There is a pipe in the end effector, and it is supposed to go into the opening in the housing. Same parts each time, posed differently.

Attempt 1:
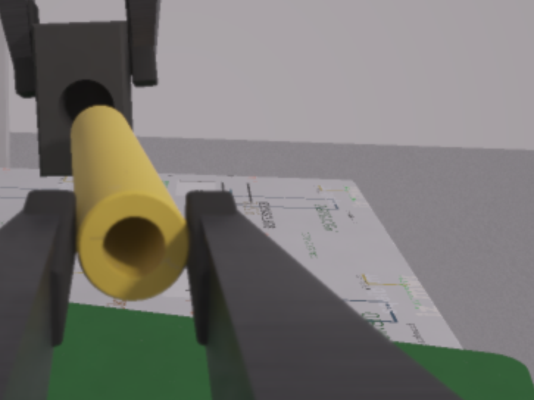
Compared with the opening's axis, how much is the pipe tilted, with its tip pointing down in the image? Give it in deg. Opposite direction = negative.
-1
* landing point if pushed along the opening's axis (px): (105, 129)
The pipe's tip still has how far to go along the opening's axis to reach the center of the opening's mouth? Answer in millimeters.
Can't tell exactly from nearly end-on: roughly 4 to 34 mm. A look from the side would settle it.

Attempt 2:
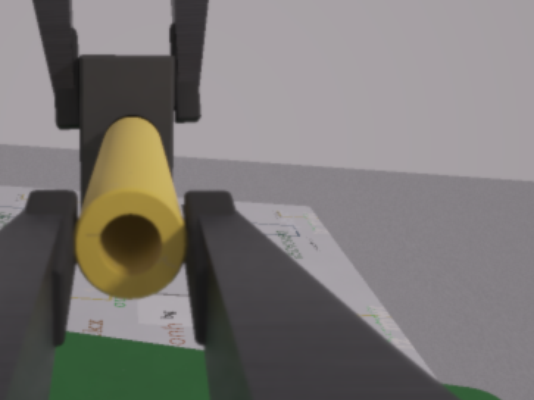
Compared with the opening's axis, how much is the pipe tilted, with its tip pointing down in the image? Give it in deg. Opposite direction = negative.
0
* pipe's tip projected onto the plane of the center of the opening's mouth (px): (132, 144)
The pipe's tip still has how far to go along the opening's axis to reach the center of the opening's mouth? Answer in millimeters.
Can't tell exactly from nearly end-on: roughly 0 to 24 mm. A look from the side would settle it.

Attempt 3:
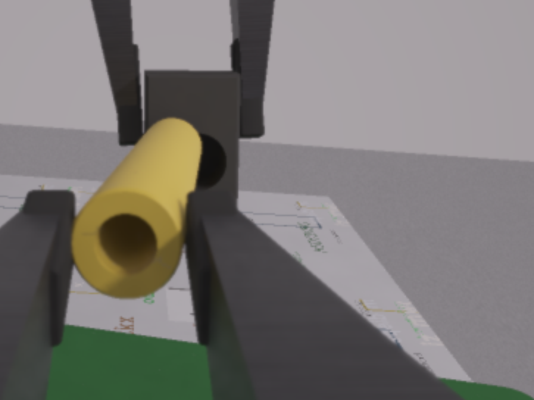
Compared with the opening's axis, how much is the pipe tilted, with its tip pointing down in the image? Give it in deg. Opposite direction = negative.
2
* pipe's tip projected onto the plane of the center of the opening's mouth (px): (171, 146)
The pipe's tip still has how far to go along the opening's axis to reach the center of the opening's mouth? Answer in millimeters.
Can't tell exactly from nearly end-on: roughly 0 to 20 mm. A look from the side would settle it.
